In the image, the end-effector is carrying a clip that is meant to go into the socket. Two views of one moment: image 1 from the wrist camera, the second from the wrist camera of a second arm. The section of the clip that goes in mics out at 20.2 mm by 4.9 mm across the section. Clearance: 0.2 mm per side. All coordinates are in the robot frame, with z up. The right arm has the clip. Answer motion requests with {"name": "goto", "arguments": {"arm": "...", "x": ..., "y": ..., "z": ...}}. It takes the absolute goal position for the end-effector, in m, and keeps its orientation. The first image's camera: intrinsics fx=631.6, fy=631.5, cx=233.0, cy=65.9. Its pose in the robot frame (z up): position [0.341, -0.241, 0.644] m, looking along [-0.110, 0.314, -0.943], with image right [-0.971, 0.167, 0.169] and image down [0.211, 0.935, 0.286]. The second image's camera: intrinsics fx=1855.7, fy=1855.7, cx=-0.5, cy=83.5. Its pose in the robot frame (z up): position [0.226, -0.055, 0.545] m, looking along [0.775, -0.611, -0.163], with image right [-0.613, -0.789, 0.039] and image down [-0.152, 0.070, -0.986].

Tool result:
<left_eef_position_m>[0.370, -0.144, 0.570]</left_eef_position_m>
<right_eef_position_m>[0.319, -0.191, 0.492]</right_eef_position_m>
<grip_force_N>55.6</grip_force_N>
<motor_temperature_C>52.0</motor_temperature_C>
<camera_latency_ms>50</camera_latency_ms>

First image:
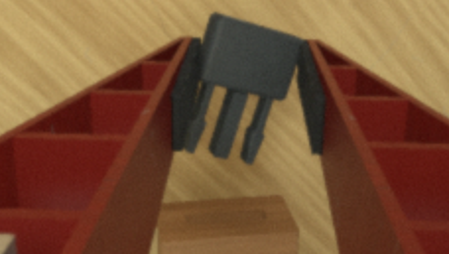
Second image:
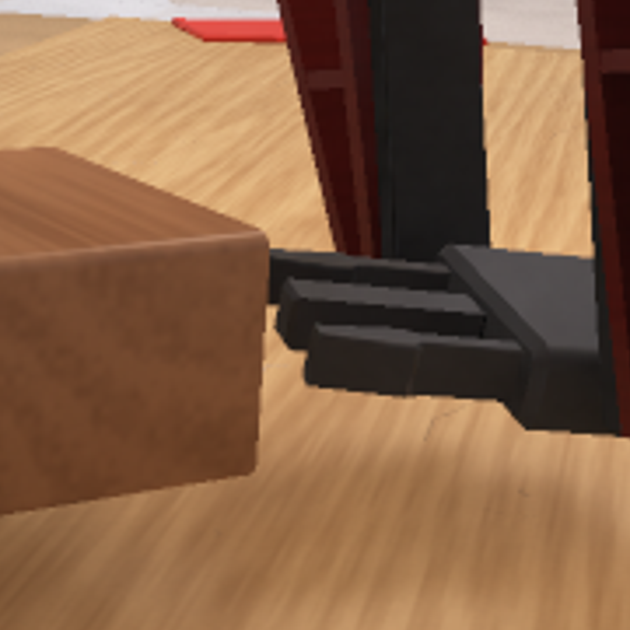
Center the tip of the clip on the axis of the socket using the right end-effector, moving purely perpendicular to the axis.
{"name": "goto", "arguments": {"arm": "right", "x": 0.317, "y": -0.191, "z": 0.495}}
